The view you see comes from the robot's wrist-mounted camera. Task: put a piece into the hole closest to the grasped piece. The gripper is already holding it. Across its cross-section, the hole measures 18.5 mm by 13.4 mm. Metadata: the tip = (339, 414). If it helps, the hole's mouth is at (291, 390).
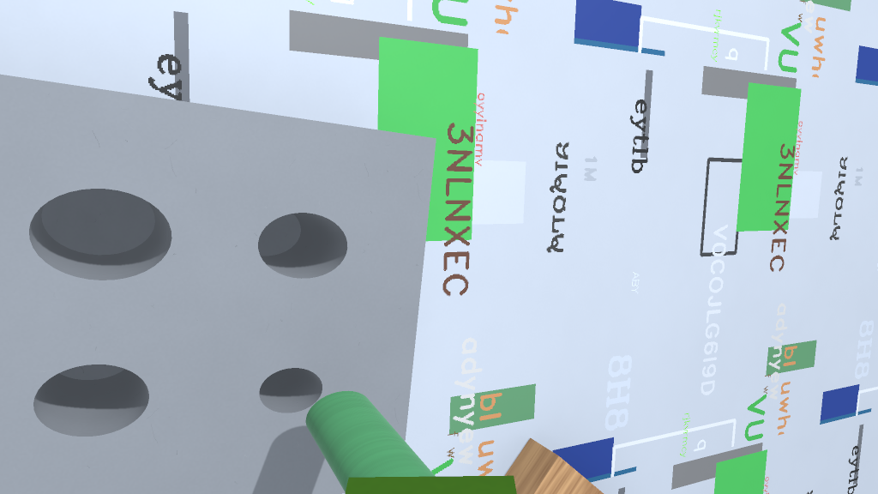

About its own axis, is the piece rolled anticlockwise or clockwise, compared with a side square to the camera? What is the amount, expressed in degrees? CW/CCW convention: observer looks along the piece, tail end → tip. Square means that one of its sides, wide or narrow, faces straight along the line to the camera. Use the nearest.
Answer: clockwise, 28 degrees
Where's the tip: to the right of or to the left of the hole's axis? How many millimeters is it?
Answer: right, 8 mm
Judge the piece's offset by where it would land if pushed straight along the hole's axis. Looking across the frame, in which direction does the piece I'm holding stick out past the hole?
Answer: To the right.
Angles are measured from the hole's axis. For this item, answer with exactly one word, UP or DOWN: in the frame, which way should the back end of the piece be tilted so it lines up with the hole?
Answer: UP
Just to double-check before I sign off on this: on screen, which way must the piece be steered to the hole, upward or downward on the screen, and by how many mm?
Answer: Upward, 2 mm
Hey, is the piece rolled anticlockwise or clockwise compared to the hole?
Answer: anticlockwise
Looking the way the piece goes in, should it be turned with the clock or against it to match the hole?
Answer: With it
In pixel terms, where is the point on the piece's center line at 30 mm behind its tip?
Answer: (376, 466)
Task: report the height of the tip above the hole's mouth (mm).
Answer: 18 mm
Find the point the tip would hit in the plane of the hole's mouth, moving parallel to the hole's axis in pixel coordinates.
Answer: (318, 393)
